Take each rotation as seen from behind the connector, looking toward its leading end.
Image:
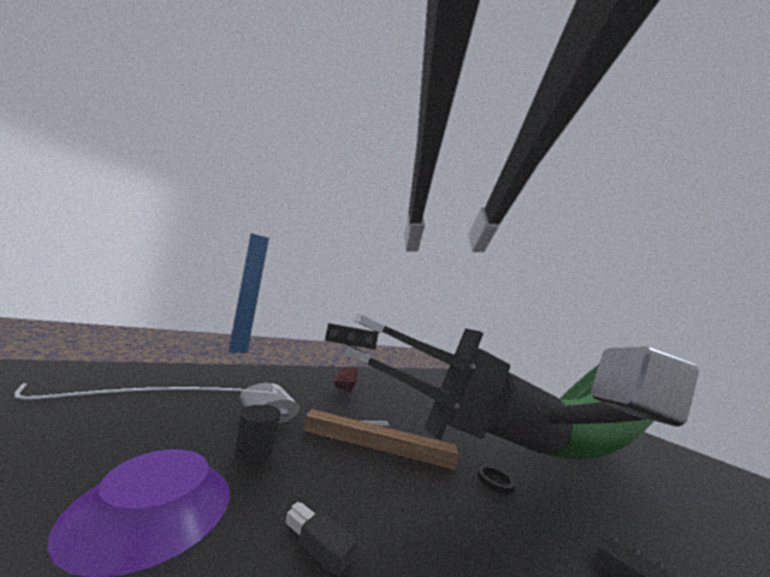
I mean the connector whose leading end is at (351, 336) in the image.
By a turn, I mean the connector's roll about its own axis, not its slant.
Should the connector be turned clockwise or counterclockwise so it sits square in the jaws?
Counterclockwise
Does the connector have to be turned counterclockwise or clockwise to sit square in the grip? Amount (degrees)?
15° counterclockwise
